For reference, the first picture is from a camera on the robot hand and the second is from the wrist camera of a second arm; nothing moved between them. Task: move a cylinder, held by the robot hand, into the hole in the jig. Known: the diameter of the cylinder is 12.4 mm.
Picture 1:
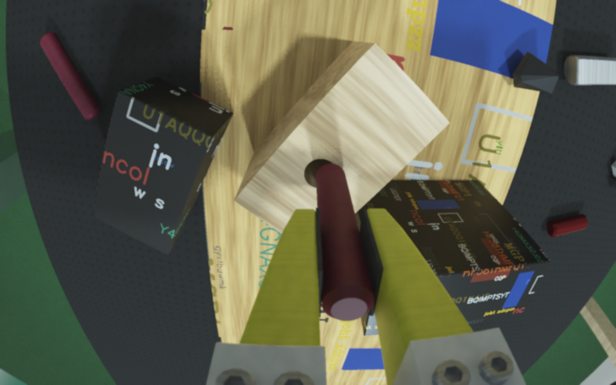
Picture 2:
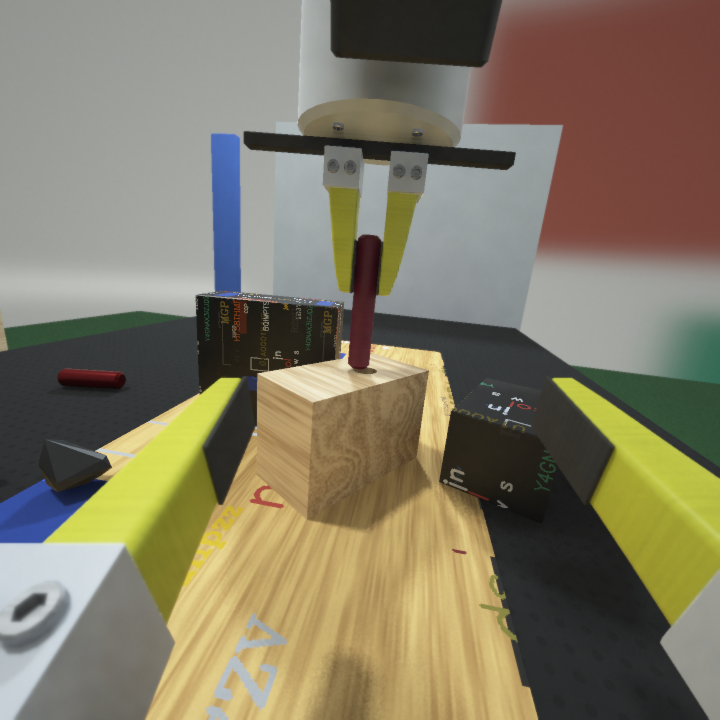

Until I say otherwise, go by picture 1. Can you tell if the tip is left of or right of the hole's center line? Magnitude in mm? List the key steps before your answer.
Tip at (330, 175), hole at (320, 173)
Gap along the axis ≈ 1.5 mm
Pushed straight in, it lands at (330, 173)
Its miss has a component of 9.6 px right
Scale that way ≈ 2.36 px/mm
Offset = 9.6 / 2.36 = 4.1 mm
So: 4.1 mm right
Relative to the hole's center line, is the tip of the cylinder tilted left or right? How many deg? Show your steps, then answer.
Tip at (330, 175)
50 mm back along its center line: (341, 250)
If it were straight, that would be at (341, 251)
The difference has a component of 0.4 px left
At about 3.55 px/mm, that's 0.4 / 3.55 = 0.1 mm
Its tail end leans asin(0.1 / 50) = 0° that way
So: 0 degrees
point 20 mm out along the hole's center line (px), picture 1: (322, 196)
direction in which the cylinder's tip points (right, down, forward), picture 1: [0.00, -0.47, 0.88]
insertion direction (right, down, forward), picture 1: [0.00, -0.47, 0.88]
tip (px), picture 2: (358, 367)
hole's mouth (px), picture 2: (364, 370)
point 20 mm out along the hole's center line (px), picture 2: (368, 336)
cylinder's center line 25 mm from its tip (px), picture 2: (362, 324)
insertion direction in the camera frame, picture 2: [-0.08, 0.96, 0.26]
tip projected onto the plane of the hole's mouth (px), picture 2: (357, 369)
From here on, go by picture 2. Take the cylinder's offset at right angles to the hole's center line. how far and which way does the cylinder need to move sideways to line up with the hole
4.1 mm right
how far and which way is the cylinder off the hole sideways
4.1 mm left
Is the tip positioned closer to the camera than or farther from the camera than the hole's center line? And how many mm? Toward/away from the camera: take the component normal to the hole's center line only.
0.0 mm
